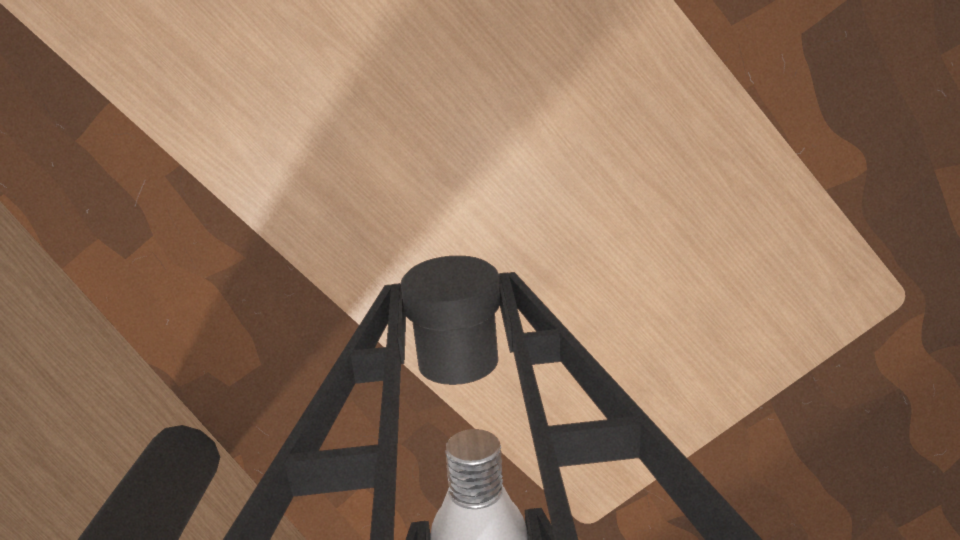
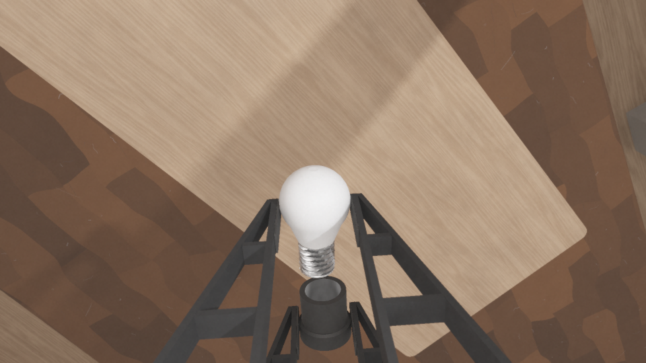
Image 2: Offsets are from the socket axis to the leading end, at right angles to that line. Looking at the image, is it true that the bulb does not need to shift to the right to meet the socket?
No

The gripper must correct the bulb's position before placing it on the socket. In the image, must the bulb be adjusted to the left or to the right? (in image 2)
To the right

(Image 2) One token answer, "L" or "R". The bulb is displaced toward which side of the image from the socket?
L

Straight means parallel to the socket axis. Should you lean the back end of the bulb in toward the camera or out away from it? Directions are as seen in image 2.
away

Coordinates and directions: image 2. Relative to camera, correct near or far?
Far

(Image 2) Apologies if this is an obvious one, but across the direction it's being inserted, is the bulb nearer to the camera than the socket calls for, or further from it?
nearer

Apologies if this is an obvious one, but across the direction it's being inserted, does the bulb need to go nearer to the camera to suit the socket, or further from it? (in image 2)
further

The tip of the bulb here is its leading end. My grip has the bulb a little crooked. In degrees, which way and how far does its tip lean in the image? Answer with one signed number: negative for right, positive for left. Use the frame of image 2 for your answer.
2°

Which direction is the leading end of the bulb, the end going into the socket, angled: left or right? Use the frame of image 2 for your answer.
left
